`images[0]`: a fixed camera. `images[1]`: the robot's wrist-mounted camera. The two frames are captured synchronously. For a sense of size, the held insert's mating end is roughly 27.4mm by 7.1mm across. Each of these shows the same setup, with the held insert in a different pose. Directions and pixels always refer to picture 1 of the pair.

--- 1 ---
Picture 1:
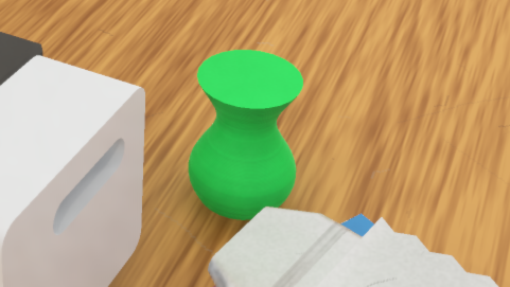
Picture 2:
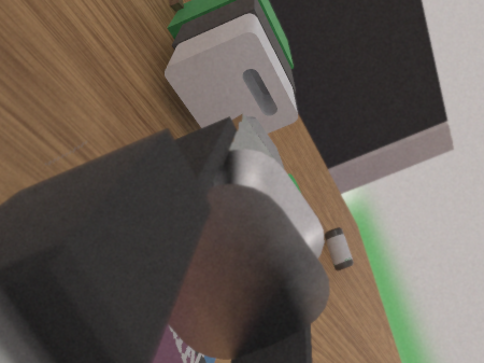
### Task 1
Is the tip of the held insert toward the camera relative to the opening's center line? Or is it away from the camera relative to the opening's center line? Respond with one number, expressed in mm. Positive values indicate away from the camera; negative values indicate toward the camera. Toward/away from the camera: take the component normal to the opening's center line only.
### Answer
-0.2
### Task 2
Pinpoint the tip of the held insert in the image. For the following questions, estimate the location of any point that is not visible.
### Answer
(239, 239)
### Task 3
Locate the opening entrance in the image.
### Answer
(90, 184)

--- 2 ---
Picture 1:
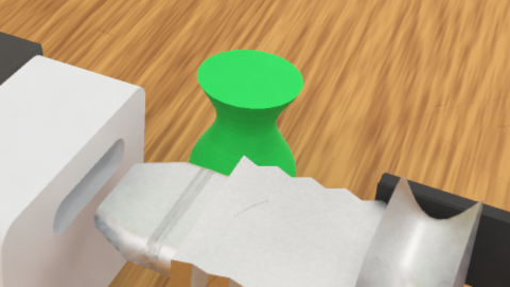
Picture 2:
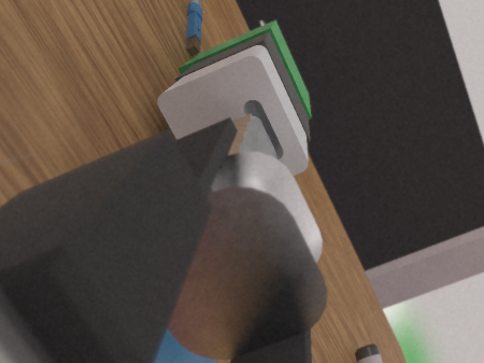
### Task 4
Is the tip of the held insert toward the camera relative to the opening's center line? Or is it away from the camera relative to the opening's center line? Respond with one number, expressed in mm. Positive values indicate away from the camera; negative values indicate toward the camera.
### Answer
0.0
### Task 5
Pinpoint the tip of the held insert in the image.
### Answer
(117, 194)
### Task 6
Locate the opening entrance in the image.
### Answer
(90, 184)

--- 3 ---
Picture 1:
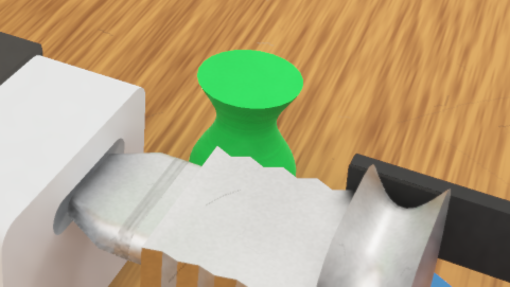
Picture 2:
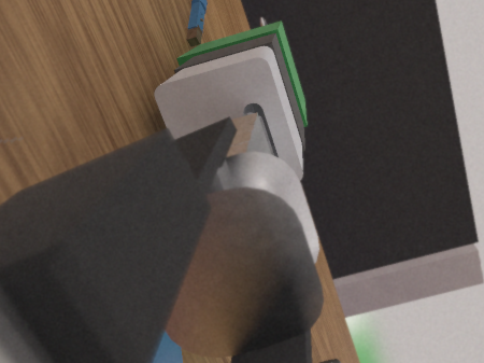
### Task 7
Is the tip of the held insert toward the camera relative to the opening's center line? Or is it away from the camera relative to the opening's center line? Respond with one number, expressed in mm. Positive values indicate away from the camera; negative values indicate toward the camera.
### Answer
-0.1
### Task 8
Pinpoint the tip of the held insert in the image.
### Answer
(91, 184)
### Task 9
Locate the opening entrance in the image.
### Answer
(90, 184)
